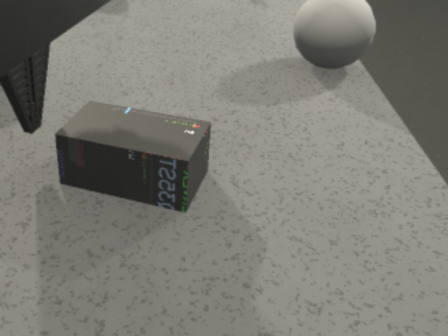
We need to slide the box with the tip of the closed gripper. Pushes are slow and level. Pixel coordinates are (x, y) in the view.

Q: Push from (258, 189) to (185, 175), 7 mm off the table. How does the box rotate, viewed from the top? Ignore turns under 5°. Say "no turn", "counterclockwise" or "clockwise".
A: no turn
